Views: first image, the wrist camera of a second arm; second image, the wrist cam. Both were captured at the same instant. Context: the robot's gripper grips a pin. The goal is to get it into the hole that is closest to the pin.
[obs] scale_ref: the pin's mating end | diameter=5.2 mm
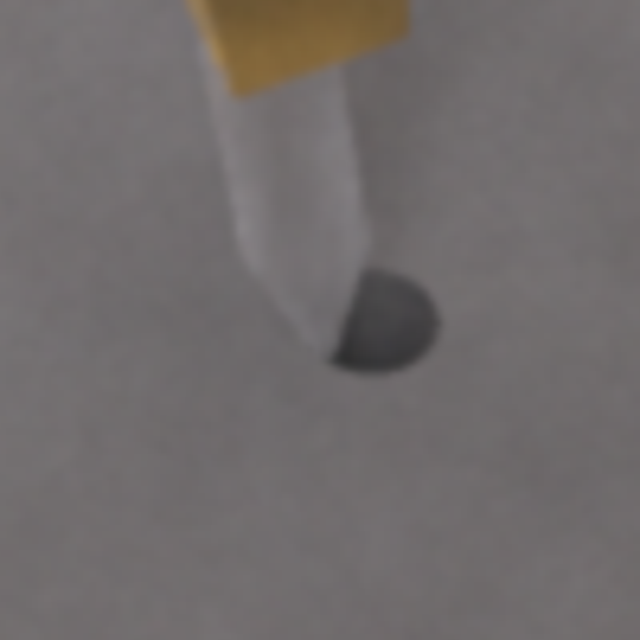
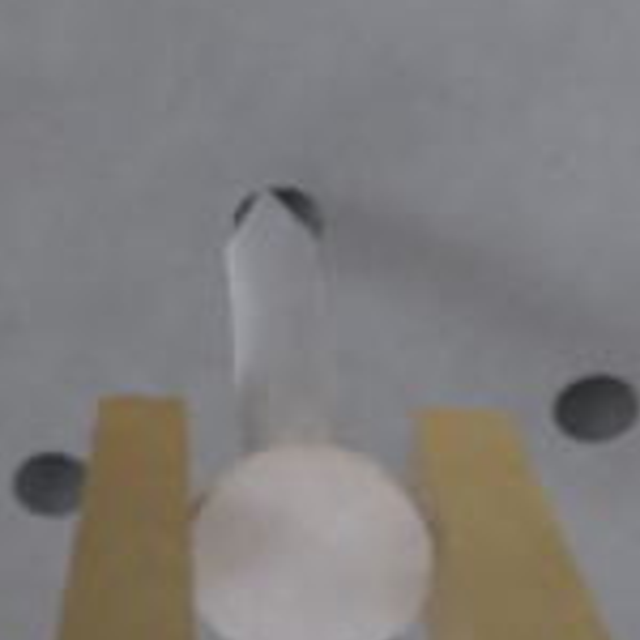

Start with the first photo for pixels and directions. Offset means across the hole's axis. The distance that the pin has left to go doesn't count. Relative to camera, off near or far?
Near
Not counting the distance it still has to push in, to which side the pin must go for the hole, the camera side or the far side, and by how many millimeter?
To the far side, 1.7 mm.
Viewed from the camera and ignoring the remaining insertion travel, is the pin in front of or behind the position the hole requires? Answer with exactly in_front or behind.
in_front
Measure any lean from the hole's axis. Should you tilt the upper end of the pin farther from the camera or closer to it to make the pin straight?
farther
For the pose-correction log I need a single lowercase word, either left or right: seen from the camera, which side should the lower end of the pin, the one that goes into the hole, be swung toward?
left
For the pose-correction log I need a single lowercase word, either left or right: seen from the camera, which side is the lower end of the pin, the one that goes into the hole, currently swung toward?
right
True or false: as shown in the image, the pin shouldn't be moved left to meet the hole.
True
